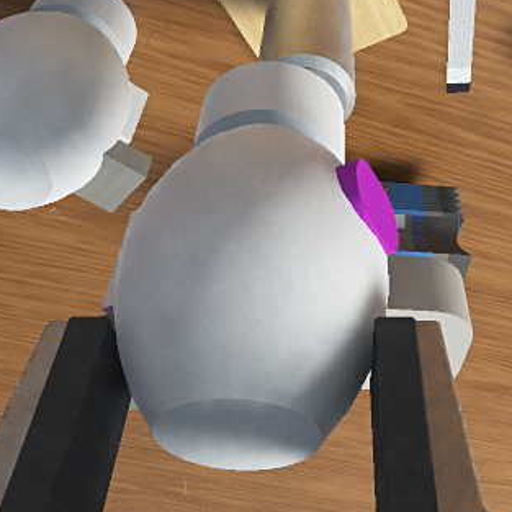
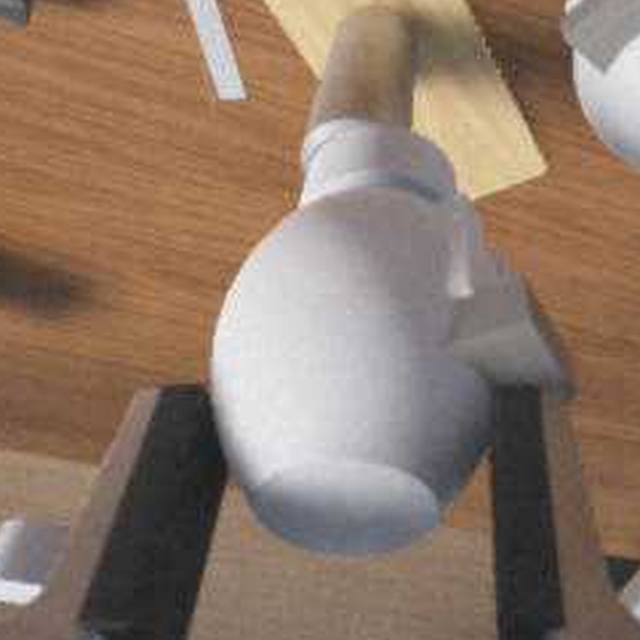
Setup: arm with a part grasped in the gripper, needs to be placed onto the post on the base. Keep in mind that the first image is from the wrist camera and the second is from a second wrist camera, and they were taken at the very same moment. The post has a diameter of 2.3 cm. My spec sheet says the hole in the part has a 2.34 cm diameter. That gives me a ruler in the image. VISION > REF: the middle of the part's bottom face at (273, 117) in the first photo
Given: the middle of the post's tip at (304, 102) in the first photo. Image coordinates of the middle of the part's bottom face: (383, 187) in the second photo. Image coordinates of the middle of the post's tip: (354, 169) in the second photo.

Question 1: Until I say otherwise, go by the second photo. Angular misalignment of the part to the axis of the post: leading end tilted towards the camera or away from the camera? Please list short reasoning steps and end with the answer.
Leading end at (383, 187)
50 mm back along its center line: (359, 394)
If it were straight, that would be at (359, 403)
The difference has a component of 8.9 px towards the camera
At about 3.91 px/mm, that's 8.9 / 3.91 = 2.3 mm
Its rear end leans asin(2.3 / 50) = 3° that way, so its leading end points away from the camera
Answer: away
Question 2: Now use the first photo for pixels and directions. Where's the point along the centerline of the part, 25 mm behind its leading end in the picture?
(263, 205)
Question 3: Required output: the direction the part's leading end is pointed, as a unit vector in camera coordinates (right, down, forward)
[0.00, -0.67, 0.74]
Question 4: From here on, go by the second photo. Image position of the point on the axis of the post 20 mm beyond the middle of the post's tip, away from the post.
(343, 236)
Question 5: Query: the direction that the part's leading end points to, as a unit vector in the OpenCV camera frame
[0.00, -0.60, 0.80]
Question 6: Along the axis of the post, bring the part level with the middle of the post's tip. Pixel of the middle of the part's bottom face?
(385, 170)
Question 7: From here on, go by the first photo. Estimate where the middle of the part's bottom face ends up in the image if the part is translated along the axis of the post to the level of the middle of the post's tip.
(275, 102)
